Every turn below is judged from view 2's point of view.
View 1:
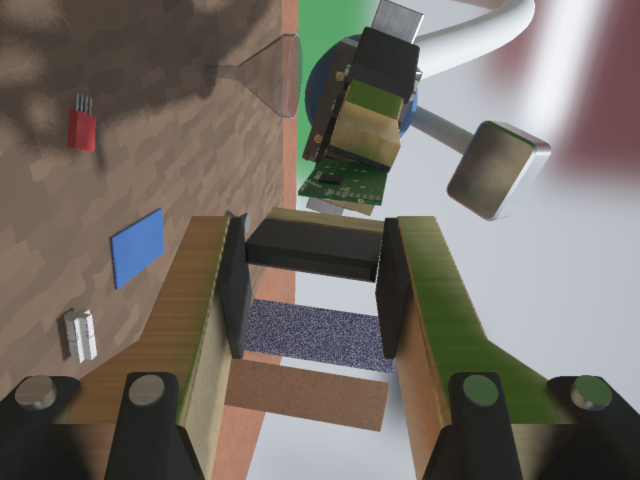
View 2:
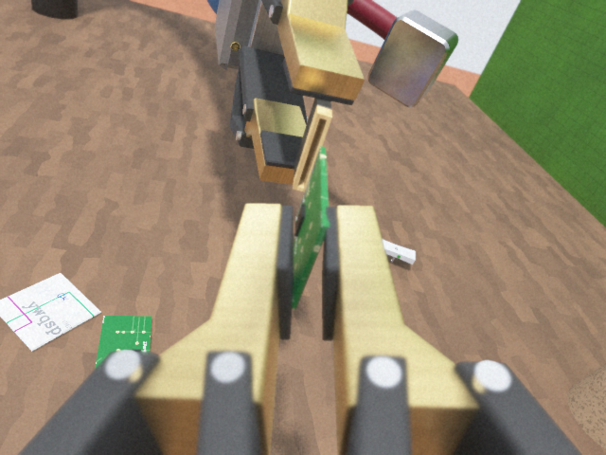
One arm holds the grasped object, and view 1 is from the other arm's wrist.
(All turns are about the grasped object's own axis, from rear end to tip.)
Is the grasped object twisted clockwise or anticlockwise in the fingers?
clockwise
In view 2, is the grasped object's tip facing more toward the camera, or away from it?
away
